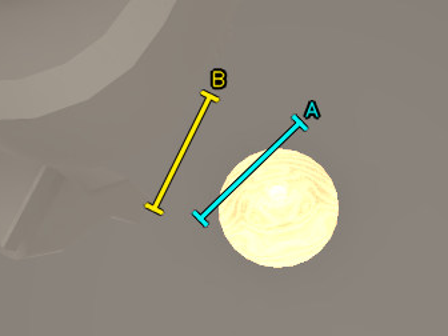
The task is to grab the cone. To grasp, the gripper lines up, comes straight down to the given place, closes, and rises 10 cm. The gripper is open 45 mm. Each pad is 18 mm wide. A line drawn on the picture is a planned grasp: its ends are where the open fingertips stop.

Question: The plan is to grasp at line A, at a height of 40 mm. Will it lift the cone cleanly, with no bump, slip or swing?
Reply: No
